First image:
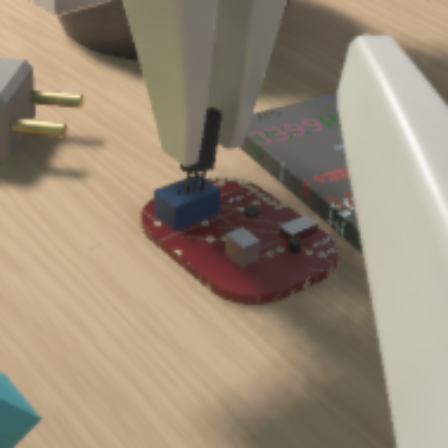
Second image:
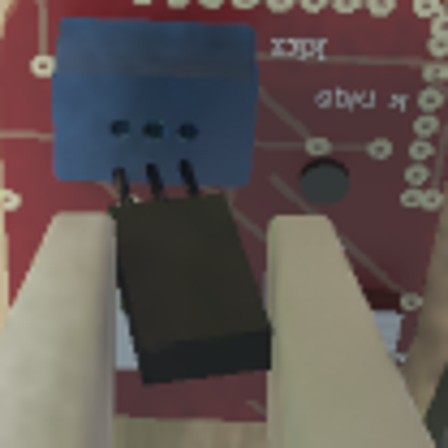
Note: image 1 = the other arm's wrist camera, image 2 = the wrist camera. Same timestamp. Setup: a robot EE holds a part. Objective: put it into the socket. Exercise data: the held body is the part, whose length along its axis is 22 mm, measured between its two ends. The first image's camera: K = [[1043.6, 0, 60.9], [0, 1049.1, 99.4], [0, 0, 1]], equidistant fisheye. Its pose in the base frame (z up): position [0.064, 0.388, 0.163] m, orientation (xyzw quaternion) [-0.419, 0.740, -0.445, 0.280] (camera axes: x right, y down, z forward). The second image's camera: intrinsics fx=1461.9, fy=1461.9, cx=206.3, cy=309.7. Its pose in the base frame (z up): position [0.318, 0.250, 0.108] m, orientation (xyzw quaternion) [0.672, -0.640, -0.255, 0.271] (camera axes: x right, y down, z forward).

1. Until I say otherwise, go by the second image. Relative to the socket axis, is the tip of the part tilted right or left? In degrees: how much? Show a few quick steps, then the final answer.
Tip at (151,168)
20 mm back along its center line: (201,337)
If it were straight, that would be at (144,355)
The difference has a component of 56.3 px right
At about 15.09 px/mm, that's 56.3 / 15.09 = 3.7 mm
Its rear end leans asin(3.7 / 20) = 11° that way, so its tip points left
Answer: 11° left
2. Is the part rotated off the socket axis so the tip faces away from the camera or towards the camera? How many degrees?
4° away
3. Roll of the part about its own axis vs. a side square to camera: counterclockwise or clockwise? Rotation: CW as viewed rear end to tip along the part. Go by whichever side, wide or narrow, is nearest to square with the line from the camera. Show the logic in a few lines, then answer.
Across its tip, its midline runs from (112,172) to (189,164)
Square to the camera, that would run from (113,179) to (188,157)
So it's rolled about 13° clockwise
Answer: clockwise
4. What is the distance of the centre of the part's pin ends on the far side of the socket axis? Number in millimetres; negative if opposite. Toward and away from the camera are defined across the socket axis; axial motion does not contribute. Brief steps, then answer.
The second image: tip at (151,168), socket at (153,131)
The first image: tip at (193,192), socket at (187,190)
Let g be the gap along the axis, d the offset away from the second image's camera, and s the offset to the right in the second image
s ≈ -0.1 mm
In the second image it looks 2.8 mm out along the axis: 0.6 g + 0.8 d = 2.8
In the first image it looks -0.7 mm out along the axis: 0.85 g - 0.42 d + 0.31 s = -0.7
Solving: g = 0.7 mm, d = 3.0 mm
Answer: +3.0
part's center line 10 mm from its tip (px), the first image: (198,156)
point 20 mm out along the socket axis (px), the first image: (188,122)
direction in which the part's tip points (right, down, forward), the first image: [-0.09, 0.95, 0.30]
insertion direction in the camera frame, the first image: [0.04, 0.89, 0.45]
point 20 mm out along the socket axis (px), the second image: (146,315)
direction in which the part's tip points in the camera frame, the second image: [-0.19, -0.63, 0.75]
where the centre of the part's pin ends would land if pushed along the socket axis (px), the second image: (151,162)
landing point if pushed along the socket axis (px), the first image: (193,195)
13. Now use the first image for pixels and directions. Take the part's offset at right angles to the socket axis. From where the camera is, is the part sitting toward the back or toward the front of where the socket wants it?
front
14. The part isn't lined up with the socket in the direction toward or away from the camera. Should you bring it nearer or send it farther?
Farther
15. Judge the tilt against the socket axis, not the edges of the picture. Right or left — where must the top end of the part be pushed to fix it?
It must be pushed to the left.
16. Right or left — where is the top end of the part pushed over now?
It is pushed over to the right.
